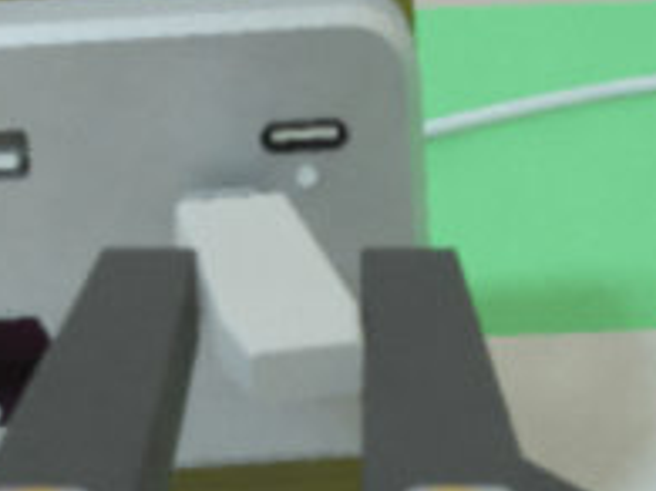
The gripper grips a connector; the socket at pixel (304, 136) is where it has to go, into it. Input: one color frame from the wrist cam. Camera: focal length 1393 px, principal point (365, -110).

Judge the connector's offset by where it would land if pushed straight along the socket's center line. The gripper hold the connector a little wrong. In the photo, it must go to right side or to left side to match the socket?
Right side

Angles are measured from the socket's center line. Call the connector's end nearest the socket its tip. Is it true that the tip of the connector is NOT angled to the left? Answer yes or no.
no

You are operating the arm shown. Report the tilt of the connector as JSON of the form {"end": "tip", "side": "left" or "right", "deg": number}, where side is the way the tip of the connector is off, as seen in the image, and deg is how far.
{"end": "tip", "side": "left", "deg": 12.1}

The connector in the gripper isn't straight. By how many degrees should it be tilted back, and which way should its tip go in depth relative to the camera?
3.2°, tip toward the camera

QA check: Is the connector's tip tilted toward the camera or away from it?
The tip is tilted 3.2° away from the camera.

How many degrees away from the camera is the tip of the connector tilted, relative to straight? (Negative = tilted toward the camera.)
3.2°

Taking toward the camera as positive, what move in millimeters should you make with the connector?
7.0 mm

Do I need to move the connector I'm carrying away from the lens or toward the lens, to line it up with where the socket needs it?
I need to move it toward the lens.

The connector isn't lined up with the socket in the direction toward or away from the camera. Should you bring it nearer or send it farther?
Nearer
